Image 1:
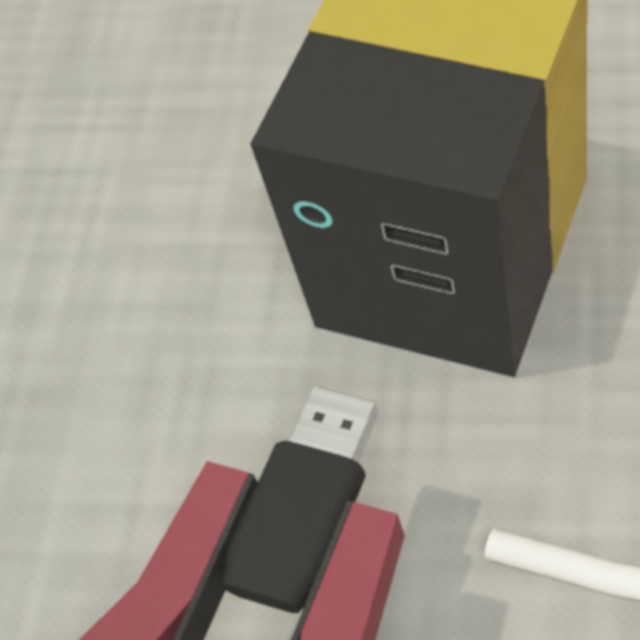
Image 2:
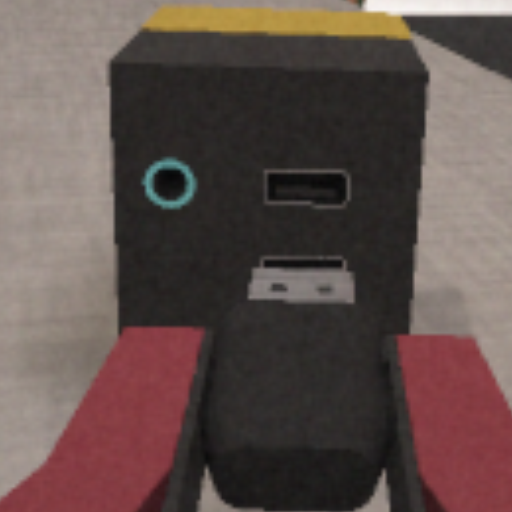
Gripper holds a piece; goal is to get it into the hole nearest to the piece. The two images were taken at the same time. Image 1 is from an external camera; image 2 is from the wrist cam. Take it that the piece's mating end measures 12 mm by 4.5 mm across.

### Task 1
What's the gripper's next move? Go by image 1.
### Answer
It's lined up and straight, so push it straight in.

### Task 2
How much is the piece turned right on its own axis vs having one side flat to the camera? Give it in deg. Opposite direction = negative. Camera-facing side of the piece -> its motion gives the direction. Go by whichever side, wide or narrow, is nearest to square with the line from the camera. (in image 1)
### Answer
-19
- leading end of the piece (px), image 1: [346, 399]
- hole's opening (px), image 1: [414, 238]
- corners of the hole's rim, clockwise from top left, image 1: [382, 223], [444, 238], [446, 253], [386, 238]
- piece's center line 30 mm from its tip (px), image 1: [281, 551]
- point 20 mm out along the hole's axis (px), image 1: [378, 324]
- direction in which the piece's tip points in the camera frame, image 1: [0.30, -0.83, 0.48]
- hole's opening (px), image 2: [305, 188]
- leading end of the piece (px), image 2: [302, 285]
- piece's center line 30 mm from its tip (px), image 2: [297, 422]
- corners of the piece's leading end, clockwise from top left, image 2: [252, 267], [352, 270], [351, 304], [252, 301]
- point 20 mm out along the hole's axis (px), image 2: [304, 235]
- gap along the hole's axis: 36.2 mm
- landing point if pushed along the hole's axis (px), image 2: [305, 189]
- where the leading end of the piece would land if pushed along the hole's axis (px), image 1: [414, 239]
